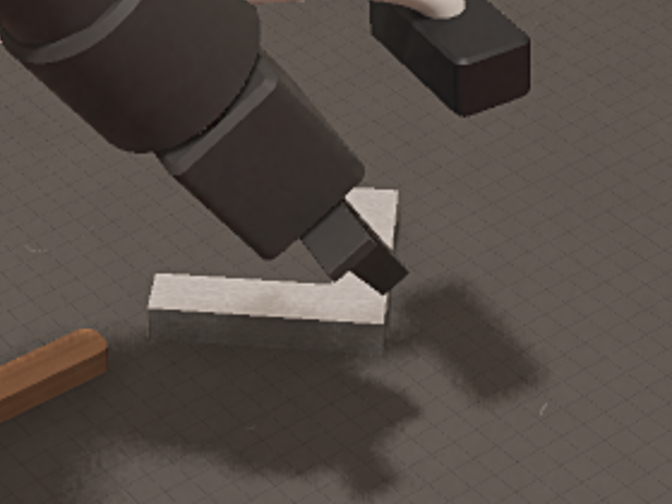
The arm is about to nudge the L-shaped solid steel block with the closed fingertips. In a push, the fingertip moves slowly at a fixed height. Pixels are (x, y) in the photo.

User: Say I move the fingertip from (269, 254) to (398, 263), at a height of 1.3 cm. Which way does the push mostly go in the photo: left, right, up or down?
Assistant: right

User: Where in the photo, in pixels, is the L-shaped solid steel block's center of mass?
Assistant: (309, 287)

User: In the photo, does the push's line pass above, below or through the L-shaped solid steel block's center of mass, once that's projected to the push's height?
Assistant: Above it

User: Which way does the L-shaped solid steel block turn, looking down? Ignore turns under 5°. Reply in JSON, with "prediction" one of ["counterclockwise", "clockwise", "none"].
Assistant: {"prediction": "clockwise"}
